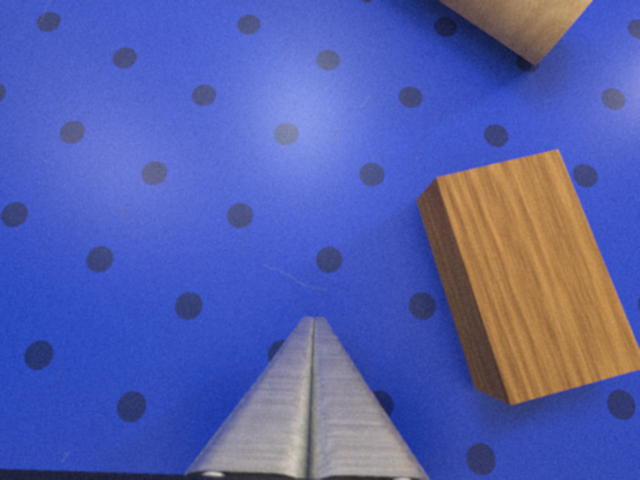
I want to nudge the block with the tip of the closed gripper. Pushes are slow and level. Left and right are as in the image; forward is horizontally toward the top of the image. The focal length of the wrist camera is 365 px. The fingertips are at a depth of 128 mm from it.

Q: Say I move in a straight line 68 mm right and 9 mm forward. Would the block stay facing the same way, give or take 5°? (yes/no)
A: no
